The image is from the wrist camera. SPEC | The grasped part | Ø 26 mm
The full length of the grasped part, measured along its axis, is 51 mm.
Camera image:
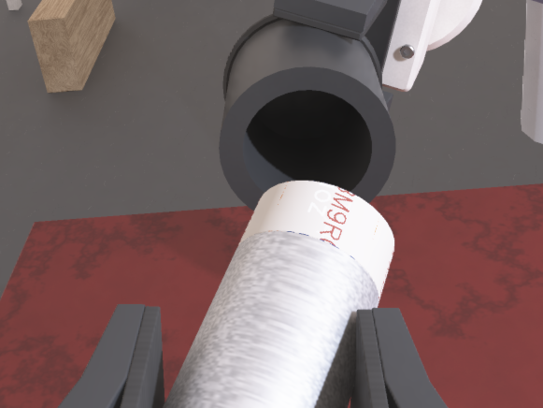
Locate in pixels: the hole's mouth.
(307, 150)
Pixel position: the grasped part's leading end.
(324, 229)
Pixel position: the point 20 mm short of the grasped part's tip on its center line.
(290, 320)
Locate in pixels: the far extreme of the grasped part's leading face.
(336, 273)
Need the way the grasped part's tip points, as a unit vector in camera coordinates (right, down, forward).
[0.32, -0.67, 0.67]
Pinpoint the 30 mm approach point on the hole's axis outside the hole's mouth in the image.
(313, 225)
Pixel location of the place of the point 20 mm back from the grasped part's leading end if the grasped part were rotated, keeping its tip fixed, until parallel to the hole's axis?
(331, 294)
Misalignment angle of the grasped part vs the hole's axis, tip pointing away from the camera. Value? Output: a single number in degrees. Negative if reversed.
-20
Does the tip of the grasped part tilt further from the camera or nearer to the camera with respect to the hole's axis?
nearer
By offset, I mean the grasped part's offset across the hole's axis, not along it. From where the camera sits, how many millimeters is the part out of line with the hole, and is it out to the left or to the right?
2 mm, to the right
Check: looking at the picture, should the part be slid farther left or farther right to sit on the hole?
Farther left
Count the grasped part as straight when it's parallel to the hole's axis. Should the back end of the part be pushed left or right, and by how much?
Right, 21°
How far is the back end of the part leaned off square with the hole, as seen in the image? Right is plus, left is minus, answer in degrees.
-21°
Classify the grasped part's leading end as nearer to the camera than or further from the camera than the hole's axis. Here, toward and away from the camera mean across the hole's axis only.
further
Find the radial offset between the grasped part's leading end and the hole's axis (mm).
5
